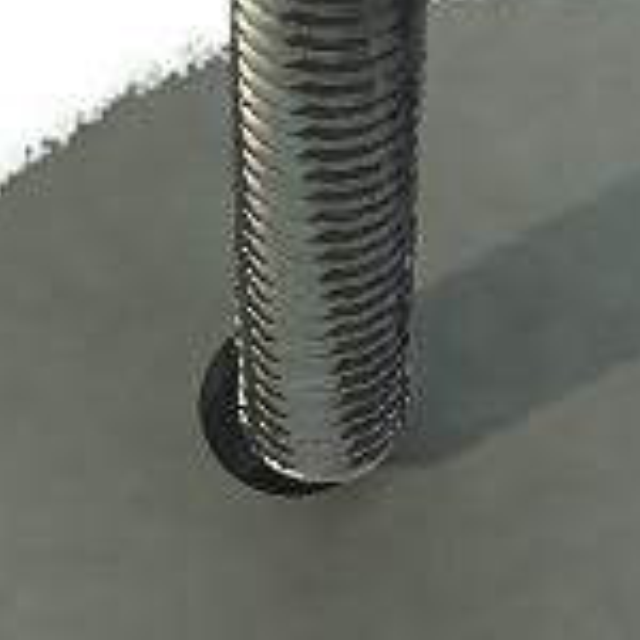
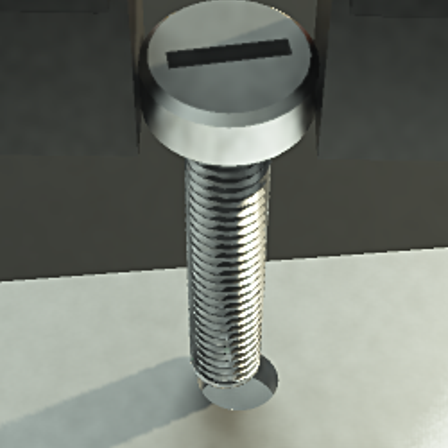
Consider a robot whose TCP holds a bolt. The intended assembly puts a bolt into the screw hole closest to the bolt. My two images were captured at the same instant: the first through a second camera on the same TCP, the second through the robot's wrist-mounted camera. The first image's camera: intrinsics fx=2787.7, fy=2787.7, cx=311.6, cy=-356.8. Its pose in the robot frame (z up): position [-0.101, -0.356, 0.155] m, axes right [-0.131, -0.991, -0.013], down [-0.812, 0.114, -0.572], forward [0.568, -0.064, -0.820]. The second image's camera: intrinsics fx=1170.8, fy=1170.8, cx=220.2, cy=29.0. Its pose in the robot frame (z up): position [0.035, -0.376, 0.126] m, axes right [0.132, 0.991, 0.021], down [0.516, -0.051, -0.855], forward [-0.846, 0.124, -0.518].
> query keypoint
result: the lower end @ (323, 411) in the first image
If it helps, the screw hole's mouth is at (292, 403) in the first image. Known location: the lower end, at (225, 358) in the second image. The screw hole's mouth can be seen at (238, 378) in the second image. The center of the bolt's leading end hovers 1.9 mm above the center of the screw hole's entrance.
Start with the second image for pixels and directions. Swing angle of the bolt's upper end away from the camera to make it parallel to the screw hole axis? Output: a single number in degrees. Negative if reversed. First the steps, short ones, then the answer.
If it were straight, the bolt would be seen about 43° from end-on
It's seen about 31° from end-on
Its upper end leans 43 - 31 = 12° toward the camera, so its lower end points away from the camera
=> 12

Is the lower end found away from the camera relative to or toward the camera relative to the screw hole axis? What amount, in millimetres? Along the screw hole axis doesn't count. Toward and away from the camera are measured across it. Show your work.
The second image: lower end at (225, 358), screw hole at (238, 378)
The first image: lower end at (323, 411), screw hole at (292, 403)
Let g be the gap along the axis, d the offset away from the second image's camera, and s the offset to the right in the second image
s ≈ -1.5 mm
In the second image it looks 2.1 mm out along the axis: 0.67 g + 0.74 d + 0.01 s = 2.1
In the first image it looks -0.4 mm out along the axis: 0.34 g - 0.94 d + 0.09 s = -0.4
Solving: g = 2.0 mm, d = 1.0 mm
=> 1.0 mm away

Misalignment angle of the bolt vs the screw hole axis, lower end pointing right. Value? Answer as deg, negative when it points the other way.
0

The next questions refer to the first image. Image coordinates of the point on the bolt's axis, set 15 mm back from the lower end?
(325, 222)

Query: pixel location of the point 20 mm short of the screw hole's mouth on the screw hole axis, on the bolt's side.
(283, 236)

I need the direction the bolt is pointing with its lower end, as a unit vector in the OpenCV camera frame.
[0.00, 0.73, 0.68]

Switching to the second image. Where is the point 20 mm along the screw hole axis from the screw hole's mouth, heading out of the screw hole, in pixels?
(243, 241)

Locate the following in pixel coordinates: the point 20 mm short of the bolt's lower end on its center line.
(226, 250)

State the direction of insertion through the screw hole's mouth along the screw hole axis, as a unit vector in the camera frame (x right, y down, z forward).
[-0.02, 0.86, 0.52]

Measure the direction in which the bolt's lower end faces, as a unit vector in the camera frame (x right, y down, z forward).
[0.00, 0.73, 0.68]

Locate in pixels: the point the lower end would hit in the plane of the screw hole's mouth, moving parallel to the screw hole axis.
(224, 370)

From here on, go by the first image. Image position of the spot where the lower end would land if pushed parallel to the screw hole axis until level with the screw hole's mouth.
(323, 425)
